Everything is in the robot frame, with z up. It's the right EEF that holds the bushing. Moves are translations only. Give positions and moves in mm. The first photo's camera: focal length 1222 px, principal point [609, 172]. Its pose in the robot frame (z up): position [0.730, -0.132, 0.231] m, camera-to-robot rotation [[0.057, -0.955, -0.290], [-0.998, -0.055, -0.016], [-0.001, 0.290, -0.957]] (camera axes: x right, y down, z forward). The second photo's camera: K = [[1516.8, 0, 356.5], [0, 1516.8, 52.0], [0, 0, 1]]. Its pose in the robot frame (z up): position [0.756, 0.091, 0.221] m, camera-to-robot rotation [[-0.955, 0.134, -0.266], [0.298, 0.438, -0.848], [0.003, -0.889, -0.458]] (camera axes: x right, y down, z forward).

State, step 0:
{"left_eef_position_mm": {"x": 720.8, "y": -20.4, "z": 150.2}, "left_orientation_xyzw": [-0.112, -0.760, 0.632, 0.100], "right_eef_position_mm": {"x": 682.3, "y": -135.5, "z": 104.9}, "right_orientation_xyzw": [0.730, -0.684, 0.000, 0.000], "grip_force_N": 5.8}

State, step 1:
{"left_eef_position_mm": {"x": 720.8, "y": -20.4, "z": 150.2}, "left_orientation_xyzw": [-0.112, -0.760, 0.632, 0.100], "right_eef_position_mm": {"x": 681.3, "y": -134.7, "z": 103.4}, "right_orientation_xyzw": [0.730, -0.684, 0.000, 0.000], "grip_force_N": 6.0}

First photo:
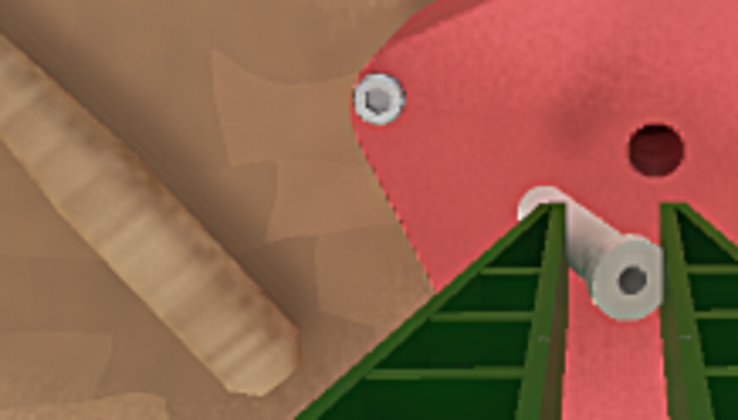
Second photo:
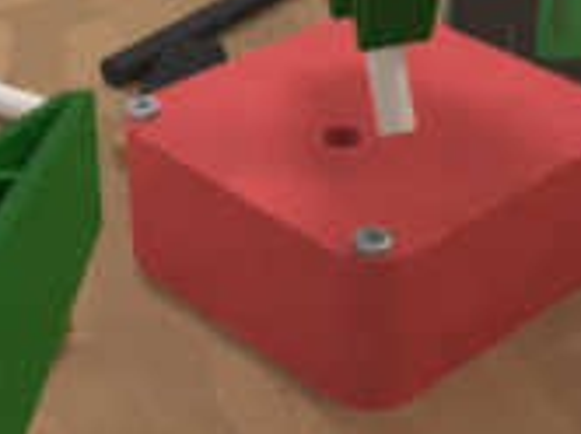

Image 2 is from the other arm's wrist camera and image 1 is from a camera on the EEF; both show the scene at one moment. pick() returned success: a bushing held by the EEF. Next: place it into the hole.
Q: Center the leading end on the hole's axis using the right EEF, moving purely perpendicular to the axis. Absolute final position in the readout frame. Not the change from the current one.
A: {"x": 687.5, "y": -148.6, "z": 103.4}

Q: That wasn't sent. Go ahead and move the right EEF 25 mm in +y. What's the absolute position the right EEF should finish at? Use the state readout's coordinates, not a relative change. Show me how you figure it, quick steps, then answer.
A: Now at {"x": 681.3, "y": -134.7, "z": 103.4}
Move by {"x": 0.0, "y": 25.0, "z": 0.0}
x: 681.3 + 0.0 = 681.3
y: -134.7 + 25.0 = -109.7
z: 103.4 + 0.0 = 103.4
So: {"x": 681.3, "y": -109.7, "z": 103.4}

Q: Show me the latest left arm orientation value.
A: [-0.112, -0.760, 0.632, 0.100]
